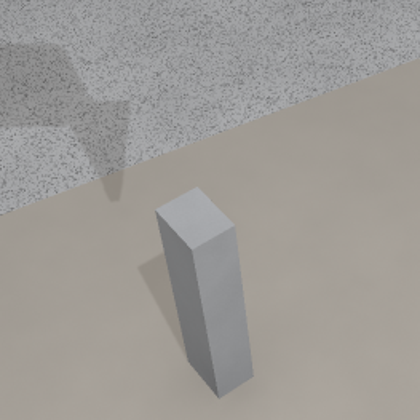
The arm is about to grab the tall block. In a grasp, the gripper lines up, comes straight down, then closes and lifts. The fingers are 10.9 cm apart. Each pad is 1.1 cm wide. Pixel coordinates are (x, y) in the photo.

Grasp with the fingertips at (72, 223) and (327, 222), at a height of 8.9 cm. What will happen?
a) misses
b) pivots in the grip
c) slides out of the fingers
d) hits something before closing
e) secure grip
c
